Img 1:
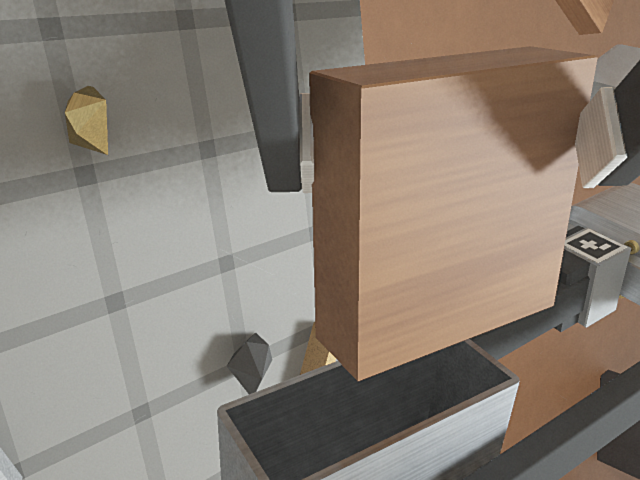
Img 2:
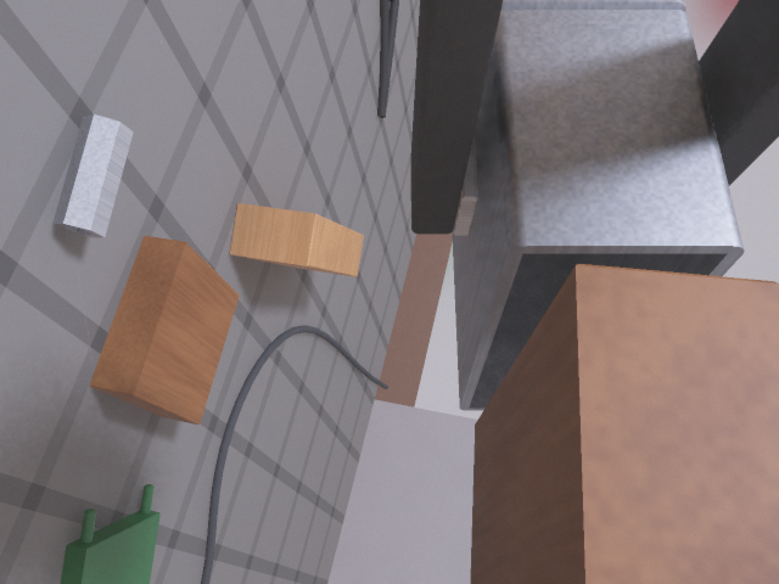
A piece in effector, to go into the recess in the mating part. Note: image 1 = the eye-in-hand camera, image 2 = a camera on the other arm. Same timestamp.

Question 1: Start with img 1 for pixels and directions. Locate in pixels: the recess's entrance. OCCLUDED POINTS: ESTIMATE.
(375, 393)
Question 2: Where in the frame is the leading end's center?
(438, 322)
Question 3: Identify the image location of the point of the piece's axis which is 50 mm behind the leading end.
(456, 107)
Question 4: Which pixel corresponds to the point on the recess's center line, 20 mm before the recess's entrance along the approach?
(383, 319)
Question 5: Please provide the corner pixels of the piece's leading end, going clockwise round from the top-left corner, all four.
(315, 339), (500, 276), (553, 306), (357, 382)
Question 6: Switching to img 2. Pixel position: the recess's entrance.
(565, 350)
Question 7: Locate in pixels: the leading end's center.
(582, 371)
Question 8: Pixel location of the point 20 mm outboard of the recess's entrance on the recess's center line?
(580, 485)
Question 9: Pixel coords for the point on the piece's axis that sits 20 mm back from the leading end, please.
(588, 546)
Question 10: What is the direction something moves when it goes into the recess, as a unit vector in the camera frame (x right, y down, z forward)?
[0.00, -0.90, 0.43]
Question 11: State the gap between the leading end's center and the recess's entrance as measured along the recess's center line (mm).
10 mm
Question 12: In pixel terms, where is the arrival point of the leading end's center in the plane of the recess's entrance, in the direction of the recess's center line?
(573, 295)
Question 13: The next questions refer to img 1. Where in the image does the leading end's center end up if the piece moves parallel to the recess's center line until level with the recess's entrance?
(433, 356)
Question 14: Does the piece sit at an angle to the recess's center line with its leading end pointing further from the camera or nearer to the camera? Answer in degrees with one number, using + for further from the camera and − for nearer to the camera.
-2
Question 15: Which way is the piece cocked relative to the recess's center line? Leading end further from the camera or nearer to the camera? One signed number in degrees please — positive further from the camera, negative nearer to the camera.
-2
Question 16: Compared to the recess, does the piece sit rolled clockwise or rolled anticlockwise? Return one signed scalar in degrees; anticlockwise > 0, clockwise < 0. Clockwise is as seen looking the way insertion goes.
-3
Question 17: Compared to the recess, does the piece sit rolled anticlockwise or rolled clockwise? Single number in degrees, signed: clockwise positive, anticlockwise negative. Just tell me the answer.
+3
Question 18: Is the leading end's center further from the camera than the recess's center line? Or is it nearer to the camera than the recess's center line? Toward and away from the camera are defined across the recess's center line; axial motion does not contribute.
Further
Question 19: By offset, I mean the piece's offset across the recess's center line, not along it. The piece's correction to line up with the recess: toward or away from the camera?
Toward
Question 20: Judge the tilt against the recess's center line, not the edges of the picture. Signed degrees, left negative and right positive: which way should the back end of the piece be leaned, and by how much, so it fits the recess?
+4°
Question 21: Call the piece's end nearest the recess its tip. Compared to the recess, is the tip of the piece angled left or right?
Right.
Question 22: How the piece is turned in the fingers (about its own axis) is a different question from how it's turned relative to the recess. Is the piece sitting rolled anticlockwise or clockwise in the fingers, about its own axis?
Anticlockwise
